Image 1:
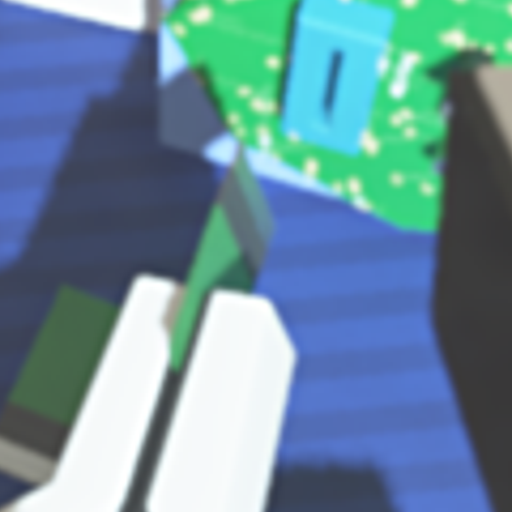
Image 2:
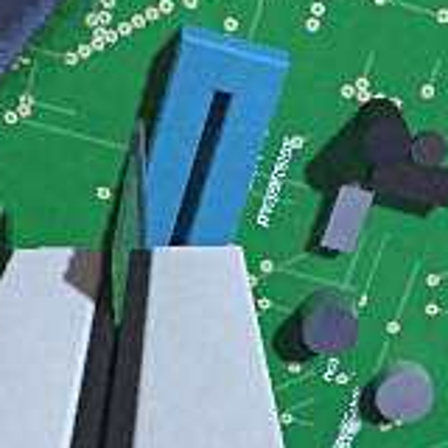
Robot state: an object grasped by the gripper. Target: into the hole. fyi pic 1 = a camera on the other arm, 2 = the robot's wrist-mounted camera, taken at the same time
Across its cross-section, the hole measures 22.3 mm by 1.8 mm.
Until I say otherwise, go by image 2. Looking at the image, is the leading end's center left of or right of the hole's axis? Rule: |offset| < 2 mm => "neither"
left
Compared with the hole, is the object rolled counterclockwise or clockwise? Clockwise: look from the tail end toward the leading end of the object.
counterclockwise
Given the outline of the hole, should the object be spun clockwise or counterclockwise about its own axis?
clockwise
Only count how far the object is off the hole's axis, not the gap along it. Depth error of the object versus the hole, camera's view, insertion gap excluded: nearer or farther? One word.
nearer
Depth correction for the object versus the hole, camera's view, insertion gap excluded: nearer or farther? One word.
farther
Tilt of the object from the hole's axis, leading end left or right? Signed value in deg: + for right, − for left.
0
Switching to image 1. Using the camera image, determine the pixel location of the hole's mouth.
[328, 90]
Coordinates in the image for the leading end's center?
[257, 184]
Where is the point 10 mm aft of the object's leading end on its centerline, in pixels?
[235, 248]
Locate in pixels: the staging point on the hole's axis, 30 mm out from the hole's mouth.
[267, 280]
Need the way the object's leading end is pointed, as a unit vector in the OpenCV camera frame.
[0.33, -0.78, 0.53]
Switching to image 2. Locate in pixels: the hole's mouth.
[194, 188]
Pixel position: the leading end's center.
[143, 228]
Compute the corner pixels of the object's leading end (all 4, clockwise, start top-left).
[135, 120], [143, 120], [151, 329], [143, 330]
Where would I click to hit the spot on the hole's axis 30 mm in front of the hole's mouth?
[186, 322]
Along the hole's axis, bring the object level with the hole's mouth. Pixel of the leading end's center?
[153, 159]
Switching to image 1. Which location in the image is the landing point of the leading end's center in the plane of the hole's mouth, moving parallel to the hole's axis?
[294, 73]
